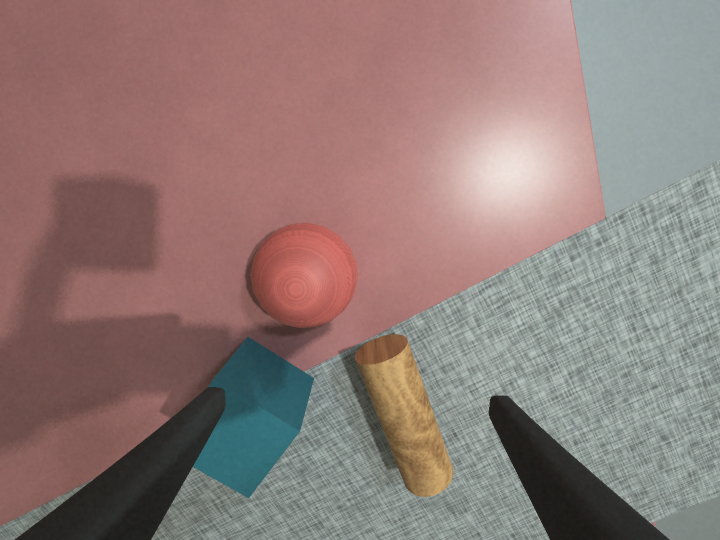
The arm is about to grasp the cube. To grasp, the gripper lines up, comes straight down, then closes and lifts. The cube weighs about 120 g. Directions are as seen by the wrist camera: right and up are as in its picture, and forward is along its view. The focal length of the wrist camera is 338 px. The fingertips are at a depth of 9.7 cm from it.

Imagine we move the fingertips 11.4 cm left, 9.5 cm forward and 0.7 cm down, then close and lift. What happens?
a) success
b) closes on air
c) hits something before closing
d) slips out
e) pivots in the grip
c

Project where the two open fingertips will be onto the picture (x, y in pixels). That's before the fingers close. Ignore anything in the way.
[92, 347] and [225, 351]

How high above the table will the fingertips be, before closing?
2.2 cm

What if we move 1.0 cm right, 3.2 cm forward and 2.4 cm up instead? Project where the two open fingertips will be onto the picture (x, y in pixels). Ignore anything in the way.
[285, 303] and [484, 308]

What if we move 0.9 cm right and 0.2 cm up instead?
[258, 391] and [522, 399]
